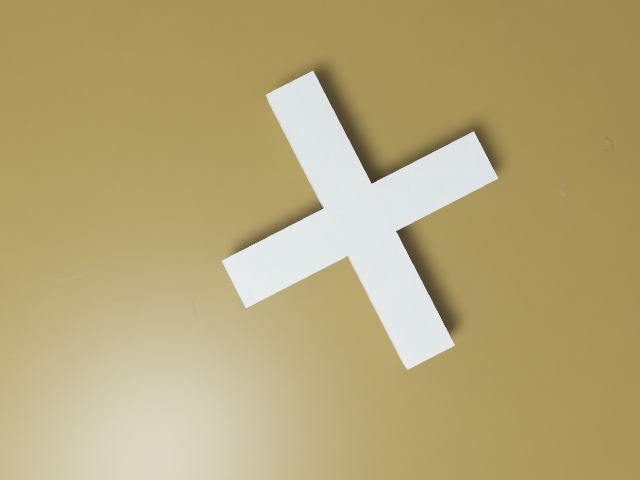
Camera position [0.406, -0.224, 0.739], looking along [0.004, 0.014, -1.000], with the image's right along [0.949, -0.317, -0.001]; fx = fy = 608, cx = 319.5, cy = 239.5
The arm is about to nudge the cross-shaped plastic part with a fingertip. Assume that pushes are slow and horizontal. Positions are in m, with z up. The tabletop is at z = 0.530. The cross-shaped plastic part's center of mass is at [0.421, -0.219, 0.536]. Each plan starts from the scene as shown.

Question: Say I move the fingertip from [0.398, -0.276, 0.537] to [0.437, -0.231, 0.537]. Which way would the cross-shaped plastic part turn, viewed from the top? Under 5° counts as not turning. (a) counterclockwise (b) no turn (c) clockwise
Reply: a

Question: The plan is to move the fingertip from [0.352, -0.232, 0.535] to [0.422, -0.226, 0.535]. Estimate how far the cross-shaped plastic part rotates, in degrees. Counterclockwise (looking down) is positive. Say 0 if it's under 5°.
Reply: 18

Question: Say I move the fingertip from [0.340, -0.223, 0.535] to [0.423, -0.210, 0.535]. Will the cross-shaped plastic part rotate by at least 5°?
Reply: Yes.

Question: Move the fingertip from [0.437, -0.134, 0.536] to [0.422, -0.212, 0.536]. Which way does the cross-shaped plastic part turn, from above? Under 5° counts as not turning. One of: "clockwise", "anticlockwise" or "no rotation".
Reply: anticlockwise

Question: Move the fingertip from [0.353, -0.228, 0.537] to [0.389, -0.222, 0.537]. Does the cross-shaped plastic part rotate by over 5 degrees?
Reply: No.

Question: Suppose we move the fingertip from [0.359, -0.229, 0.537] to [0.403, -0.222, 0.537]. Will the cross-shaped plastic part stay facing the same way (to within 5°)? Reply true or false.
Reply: true

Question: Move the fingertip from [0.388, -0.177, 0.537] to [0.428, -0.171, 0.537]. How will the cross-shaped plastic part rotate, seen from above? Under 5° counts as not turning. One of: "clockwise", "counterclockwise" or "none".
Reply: clockwise
